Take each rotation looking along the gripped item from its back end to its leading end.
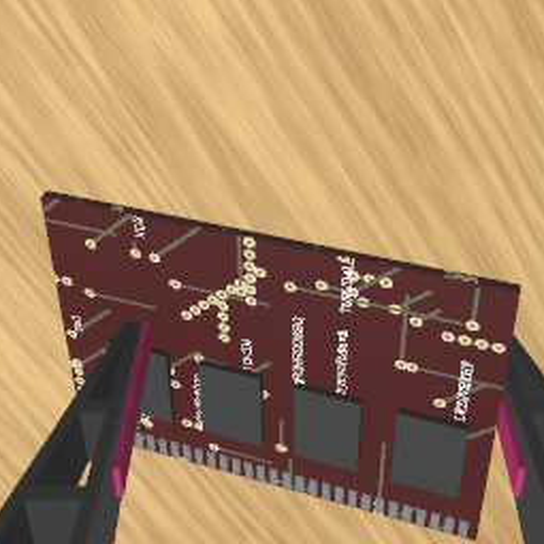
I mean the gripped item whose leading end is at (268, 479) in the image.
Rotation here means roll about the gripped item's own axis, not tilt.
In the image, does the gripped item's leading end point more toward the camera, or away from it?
away
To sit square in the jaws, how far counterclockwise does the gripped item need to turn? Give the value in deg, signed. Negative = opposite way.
16.1
